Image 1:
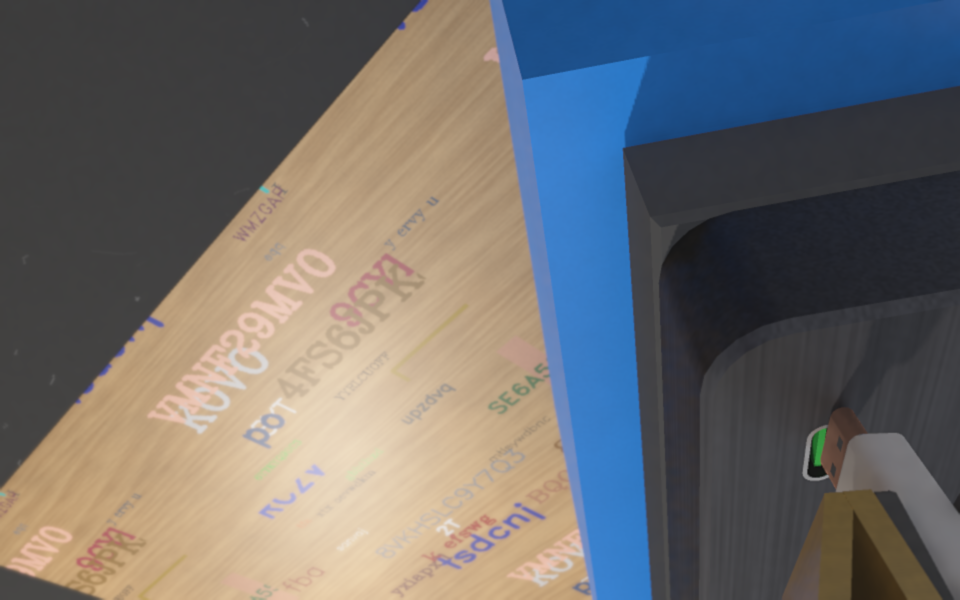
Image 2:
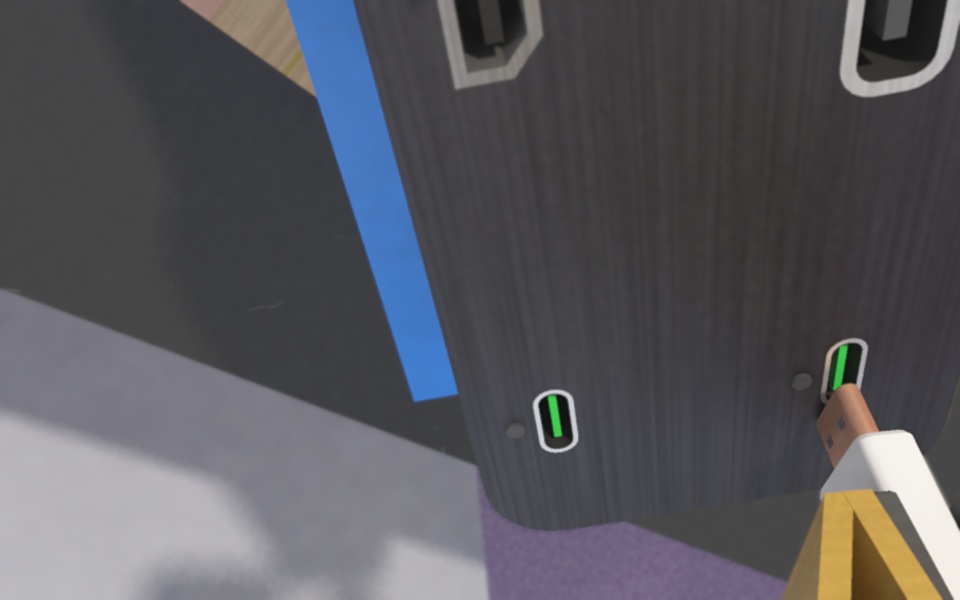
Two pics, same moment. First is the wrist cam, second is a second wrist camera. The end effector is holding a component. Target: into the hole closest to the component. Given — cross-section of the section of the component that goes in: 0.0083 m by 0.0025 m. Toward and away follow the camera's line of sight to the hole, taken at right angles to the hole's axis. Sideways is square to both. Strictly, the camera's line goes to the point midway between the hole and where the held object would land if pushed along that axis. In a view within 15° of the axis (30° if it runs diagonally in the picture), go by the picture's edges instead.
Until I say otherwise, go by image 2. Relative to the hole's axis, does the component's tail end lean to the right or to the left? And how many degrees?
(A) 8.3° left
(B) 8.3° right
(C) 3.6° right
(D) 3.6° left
D
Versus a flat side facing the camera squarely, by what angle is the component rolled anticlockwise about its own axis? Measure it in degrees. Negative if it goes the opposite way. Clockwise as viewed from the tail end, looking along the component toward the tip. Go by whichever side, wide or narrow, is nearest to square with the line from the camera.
-29.4
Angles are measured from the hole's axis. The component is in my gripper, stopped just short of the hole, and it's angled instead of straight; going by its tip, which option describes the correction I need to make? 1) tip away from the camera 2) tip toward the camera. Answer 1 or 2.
1
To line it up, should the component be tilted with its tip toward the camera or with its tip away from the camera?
Tilt it 9.0° with its tip away from the camera.
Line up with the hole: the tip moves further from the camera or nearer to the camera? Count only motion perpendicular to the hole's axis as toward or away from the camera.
nearer
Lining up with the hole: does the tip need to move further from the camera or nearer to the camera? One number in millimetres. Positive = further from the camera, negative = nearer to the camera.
-3.2
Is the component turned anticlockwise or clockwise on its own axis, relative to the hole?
clockwise
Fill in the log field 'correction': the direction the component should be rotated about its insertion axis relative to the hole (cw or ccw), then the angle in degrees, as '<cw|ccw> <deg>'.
ccw 8.8
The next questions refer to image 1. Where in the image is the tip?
(835, 436)
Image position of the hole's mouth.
(822, 453)
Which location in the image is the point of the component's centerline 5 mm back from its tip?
(854, 467)
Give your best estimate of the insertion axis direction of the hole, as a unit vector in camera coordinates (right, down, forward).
[-0.08, -0.65, 0.76]
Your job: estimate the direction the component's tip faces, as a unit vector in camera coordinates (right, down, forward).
[-0.05, -0.51, 0.86]
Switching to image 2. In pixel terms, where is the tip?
(835, 404)
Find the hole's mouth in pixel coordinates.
(843, 373)
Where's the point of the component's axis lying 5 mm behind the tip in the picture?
(853, 446)
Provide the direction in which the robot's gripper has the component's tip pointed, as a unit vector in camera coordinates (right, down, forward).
[-0.11, -0.77, 0.63]
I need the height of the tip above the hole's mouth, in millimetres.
0.8 mm
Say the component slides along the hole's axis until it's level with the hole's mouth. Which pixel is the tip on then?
(832, 398)
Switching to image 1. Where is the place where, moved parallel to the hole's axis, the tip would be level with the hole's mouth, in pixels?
(832, 430)
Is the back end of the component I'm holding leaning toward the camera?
Yes.
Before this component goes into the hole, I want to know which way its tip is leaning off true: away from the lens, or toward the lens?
Away from the lens
